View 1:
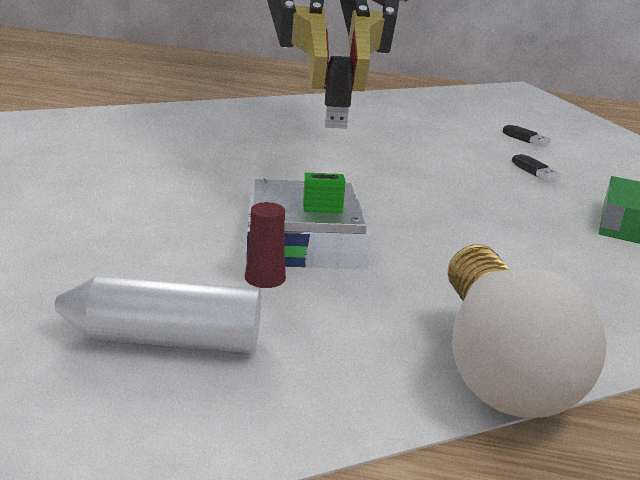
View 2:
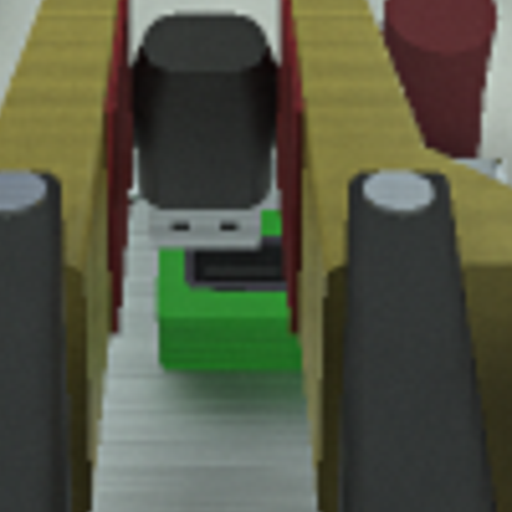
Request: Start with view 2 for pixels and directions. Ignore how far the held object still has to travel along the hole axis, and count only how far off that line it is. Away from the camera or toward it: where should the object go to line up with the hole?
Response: Away from it
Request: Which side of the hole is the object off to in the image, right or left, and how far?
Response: Left, 5 mm
